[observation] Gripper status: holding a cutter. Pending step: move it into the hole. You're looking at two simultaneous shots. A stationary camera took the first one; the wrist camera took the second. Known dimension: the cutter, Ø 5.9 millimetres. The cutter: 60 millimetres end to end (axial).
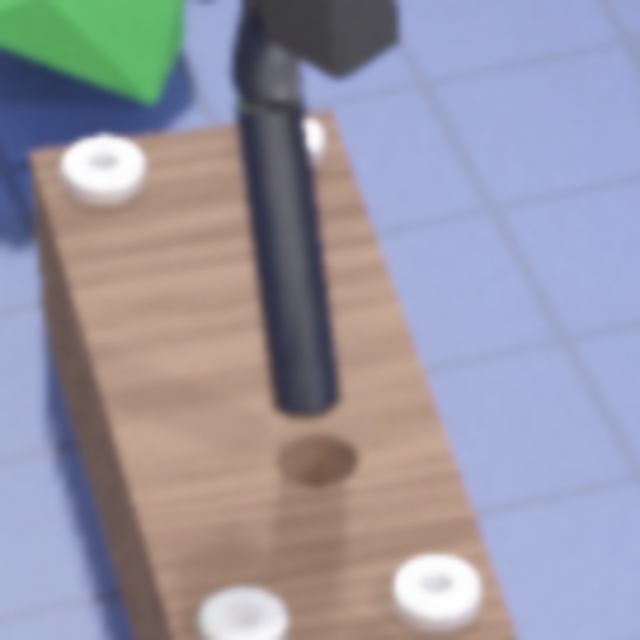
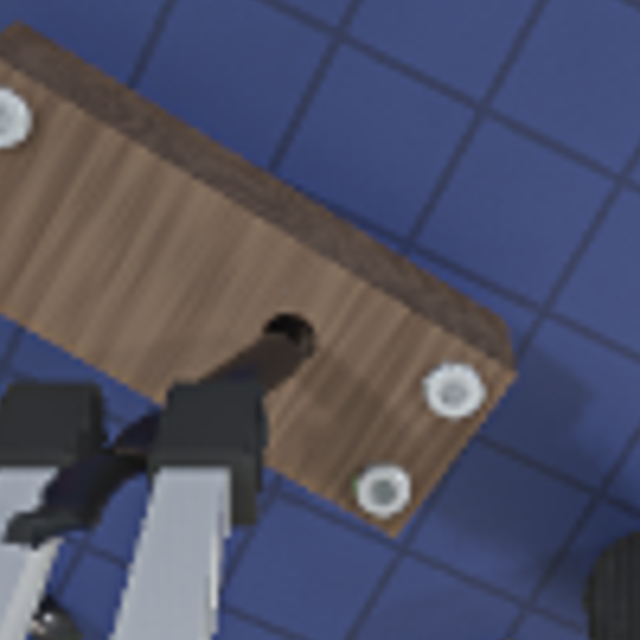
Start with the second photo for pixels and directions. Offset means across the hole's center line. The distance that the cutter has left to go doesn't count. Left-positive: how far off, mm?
0.9 mm
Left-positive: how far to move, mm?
-0.9 mm
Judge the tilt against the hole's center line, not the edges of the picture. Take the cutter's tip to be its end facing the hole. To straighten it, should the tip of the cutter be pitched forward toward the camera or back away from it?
The tip should be pitched forward toward the camera.
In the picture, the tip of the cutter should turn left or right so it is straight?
left
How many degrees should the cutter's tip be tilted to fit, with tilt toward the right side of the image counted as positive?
-17°
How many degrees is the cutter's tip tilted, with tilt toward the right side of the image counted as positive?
17°
